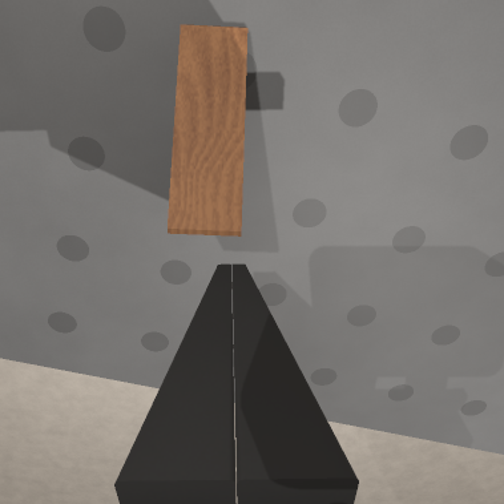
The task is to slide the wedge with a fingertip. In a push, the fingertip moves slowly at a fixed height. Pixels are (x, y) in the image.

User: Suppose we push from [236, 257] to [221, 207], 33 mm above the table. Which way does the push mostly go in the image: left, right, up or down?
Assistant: up

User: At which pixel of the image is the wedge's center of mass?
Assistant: [209, 142]

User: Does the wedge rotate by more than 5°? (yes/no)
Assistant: no
